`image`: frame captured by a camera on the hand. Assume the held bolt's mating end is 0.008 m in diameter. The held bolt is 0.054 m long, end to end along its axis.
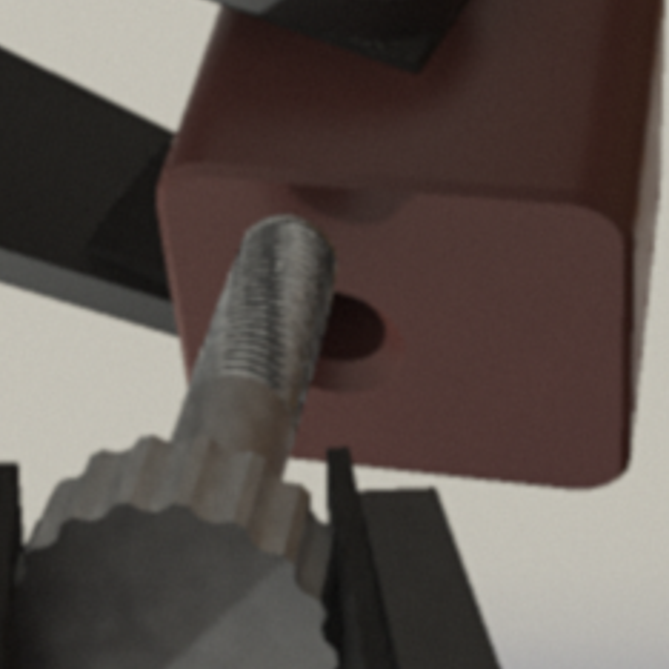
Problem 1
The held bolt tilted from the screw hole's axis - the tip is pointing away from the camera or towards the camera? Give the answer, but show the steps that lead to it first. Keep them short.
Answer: If it were straight, the held bolt would be seen about 47° from end-on
It's seen about 25° from end-on
Its back end leans 47 - 25 = 22° towards the camera, so its tip points away from the camera
Answer: away
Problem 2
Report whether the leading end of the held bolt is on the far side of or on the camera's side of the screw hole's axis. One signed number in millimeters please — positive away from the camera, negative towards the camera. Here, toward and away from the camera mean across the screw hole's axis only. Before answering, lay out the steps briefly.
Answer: Tip at (288, 260), screw hole at (331, 342)
Gap along the axis ≈ 3.6 mm
Pushed straight in, it lands at (297, 228)
Its miss has a component of 101.8 px towards the camera
Scale that way ≈ 8.5 px/mm
Offset = 101.8 / 8.5 = 12.0 mm
Answer: -12.0
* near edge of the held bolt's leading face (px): (300, 216)
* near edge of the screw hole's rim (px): (340, 308)
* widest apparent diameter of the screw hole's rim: 104 px
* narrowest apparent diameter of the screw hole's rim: 68 px
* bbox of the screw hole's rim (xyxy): [280, 305, 382, 377]
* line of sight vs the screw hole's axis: 49°
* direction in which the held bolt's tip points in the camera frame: [0.20, -0.33, 0.92]
